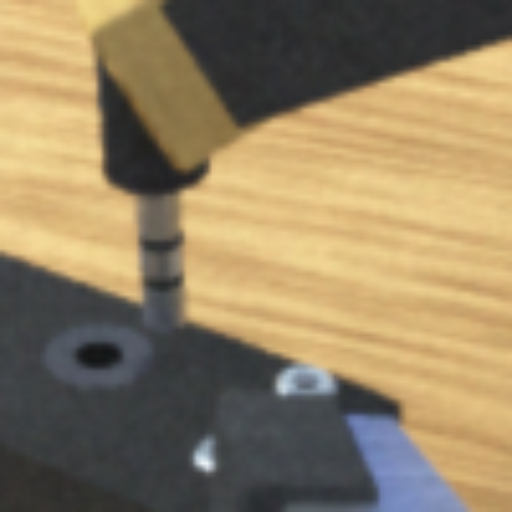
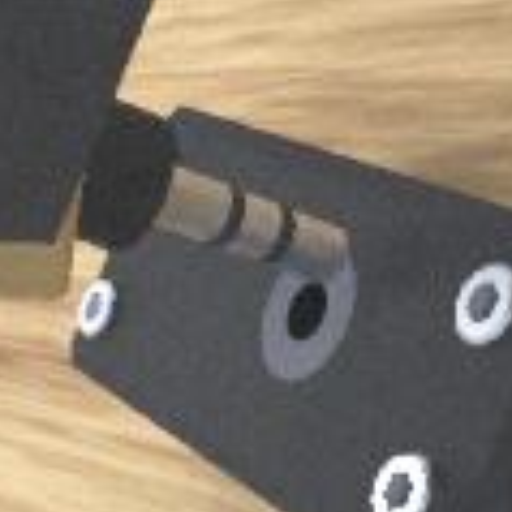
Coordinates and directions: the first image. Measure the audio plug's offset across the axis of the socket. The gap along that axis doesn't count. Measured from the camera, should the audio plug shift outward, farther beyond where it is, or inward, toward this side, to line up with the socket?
Inward

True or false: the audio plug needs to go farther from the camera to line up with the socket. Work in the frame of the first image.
False

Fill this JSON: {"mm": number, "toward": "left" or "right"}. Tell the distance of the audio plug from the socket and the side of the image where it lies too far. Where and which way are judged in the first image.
{"mm": 5, "toward": "right"}

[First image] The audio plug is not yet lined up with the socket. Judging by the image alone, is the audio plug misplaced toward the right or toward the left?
Toward the right

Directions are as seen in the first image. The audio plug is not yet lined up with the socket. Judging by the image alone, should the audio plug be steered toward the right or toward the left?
Toward the left

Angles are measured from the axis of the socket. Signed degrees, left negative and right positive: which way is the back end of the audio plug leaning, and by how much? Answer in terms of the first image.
-2.2°
